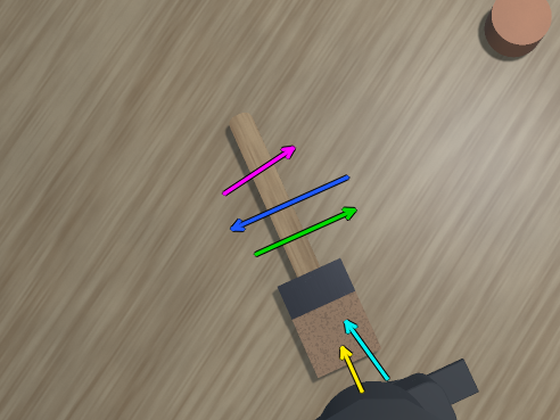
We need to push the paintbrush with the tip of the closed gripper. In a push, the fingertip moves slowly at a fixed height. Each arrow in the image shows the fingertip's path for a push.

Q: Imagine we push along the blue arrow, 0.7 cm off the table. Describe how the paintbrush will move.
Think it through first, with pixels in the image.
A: The push goes from [347, 177] to [232, 228].
In the image, it goes mostly left.
The center of mass is at [306, 266].
The push's line passes above the center of mass.
Pushing left, above the center of mass, turns it counterclockwise.
Answer: It slides, and turns counterclockwise by about 30° (seen from above).
